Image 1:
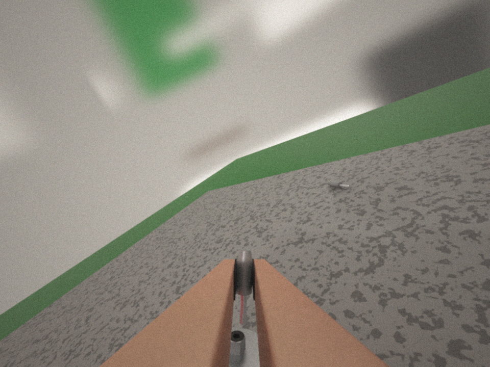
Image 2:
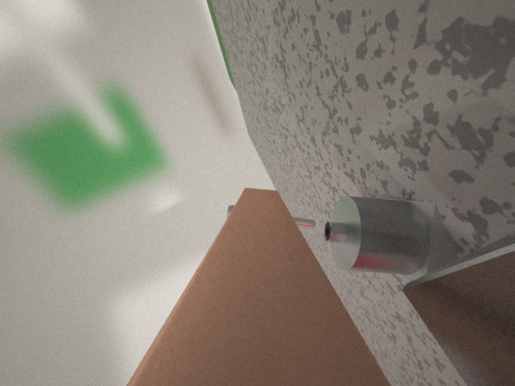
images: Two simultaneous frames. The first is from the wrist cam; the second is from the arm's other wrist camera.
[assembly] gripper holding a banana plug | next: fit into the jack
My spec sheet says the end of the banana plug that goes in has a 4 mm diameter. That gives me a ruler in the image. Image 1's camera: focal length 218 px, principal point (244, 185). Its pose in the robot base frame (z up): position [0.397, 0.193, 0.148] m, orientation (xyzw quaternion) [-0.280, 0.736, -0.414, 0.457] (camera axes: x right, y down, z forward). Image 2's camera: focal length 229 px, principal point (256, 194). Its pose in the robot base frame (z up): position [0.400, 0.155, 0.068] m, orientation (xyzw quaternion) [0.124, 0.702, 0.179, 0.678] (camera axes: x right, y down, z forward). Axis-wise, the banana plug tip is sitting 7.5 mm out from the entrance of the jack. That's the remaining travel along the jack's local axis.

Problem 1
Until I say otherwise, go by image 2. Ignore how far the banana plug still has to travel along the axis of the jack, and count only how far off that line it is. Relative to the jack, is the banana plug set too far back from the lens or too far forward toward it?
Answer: Too far forward toward the lens, 1.9 mm.

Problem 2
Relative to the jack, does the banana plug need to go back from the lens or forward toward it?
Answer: Back from the lens, 1.9 mm.

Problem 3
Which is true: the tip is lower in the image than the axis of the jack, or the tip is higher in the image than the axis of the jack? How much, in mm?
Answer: 3.0 mm higher

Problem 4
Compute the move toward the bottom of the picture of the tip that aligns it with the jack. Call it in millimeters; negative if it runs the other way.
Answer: 3.0
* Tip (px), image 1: (242, 323)
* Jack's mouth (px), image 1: (236, 336)
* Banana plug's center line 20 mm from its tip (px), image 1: (243, 288)
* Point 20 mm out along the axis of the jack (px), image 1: (236, 302)
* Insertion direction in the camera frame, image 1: [0.00, 1.00, 0.02]
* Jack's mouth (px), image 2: (327, 231)
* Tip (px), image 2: (314, 224)
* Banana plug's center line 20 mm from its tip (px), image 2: (274, 218)
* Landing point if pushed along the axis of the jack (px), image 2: (329, 225)
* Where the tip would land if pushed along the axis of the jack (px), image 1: (242, 335)

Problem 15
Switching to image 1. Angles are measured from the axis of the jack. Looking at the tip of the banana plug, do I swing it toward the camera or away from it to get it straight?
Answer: Away
